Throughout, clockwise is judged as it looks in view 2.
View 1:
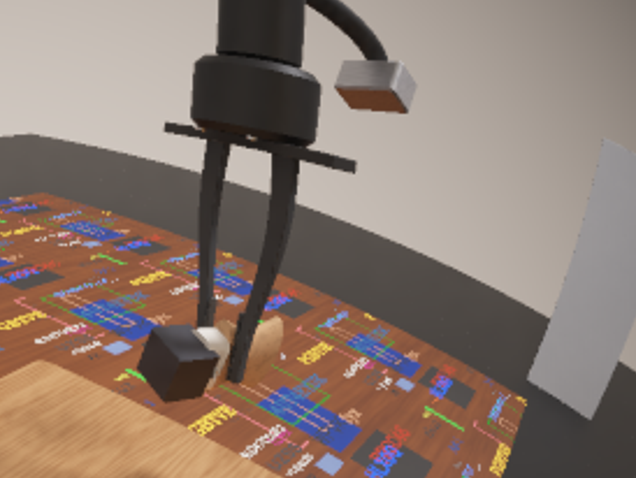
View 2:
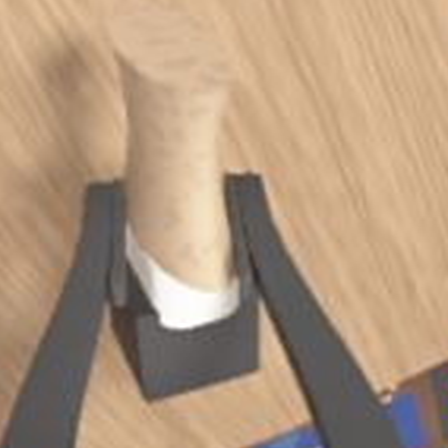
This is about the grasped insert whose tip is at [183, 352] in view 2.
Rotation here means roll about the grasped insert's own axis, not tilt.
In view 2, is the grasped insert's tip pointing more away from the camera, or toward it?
Away
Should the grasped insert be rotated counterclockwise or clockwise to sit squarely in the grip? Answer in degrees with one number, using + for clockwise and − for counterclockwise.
16.6
